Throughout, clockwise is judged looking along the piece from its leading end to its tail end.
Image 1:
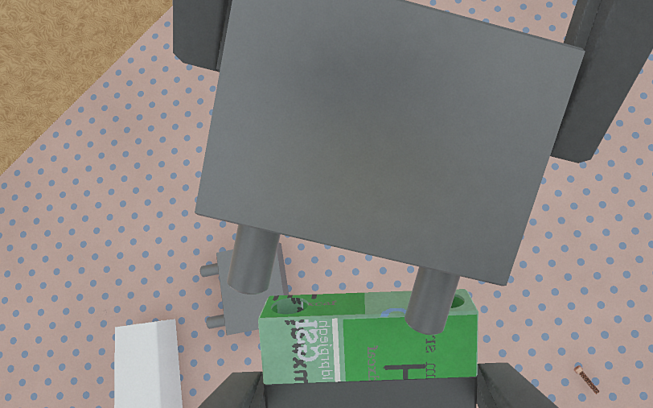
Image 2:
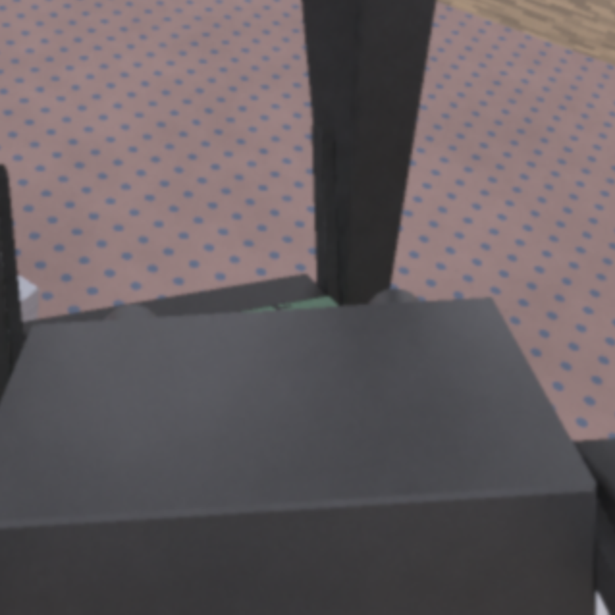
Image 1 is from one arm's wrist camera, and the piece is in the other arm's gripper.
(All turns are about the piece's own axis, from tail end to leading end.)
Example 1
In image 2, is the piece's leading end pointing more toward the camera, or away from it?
away

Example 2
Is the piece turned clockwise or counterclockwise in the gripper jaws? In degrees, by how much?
0.0°
